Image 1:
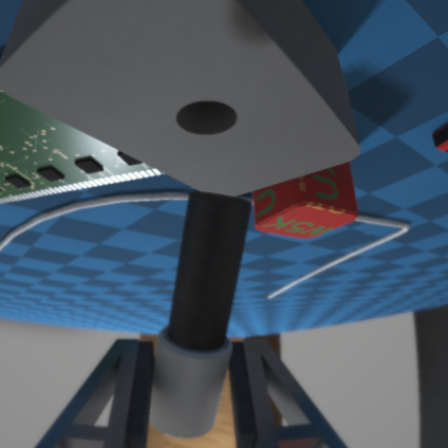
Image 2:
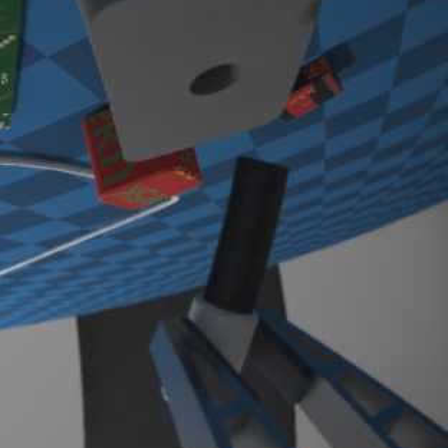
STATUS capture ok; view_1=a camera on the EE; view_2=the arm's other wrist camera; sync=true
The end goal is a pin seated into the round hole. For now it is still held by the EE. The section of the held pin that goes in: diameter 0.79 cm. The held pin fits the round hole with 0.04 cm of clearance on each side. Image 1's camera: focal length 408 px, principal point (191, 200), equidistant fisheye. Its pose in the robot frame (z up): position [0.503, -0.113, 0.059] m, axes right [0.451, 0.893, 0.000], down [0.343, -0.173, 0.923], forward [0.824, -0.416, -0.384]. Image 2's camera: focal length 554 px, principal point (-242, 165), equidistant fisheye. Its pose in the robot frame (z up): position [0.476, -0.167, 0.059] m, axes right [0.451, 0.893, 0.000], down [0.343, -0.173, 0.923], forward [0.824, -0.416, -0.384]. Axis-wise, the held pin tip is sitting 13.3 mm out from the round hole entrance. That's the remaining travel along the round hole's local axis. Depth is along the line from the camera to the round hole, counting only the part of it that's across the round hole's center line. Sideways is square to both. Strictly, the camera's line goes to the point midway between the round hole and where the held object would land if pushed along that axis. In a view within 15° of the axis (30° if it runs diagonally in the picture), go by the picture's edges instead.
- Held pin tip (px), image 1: (220, 197)
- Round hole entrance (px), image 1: (206, 118)
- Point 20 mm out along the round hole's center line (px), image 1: (209, 256)
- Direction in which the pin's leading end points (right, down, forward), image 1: [0.16, -0.98, -0.14]
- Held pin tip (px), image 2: (263, 162)
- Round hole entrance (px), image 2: (215, 80)
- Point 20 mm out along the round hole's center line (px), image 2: (257, 219)
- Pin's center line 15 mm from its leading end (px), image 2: (236, 275)
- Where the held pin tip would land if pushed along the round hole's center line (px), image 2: (232, 71)
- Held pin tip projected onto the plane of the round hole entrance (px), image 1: (217, 108)

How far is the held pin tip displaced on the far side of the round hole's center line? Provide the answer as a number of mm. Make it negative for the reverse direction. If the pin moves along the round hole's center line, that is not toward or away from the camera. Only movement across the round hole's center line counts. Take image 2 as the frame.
-0.4

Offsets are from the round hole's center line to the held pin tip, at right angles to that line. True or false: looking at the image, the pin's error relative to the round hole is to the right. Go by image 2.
True

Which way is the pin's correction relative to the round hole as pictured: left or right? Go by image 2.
Left

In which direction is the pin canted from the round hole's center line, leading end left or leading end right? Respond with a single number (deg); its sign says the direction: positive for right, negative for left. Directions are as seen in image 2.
30

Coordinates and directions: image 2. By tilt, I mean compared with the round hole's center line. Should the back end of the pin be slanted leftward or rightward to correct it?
It should be slanted rightward.

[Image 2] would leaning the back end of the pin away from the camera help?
no

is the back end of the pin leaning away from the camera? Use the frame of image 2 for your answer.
yes

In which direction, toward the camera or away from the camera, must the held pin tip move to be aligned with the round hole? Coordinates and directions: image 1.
Away

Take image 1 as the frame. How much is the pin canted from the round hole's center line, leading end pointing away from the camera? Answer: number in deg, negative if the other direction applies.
-30

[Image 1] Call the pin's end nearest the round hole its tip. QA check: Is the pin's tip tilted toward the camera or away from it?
The tip is tilted 30° toward the camera.

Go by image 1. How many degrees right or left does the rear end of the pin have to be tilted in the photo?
11° right.
